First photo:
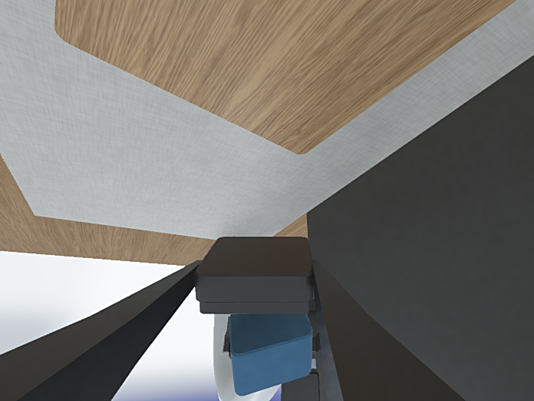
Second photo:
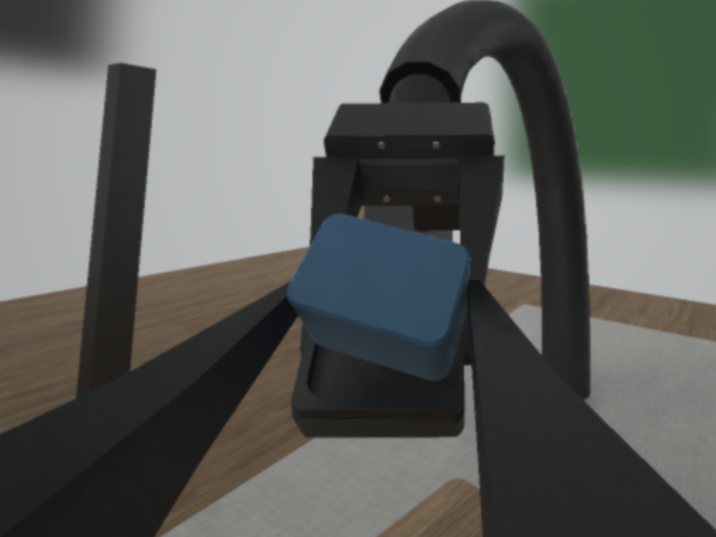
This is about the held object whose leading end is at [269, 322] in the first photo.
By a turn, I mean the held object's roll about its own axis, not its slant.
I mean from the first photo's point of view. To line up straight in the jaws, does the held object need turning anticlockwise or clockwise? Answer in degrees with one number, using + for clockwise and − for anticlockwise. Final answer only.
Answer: 16
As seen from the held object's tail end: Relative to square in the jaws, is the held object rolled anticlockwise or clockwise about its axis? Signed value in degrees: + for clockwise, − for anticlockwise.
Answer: 16
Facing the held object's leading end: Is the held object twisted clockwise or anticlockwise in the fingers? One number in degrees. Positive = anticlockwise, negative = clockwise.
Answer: 16
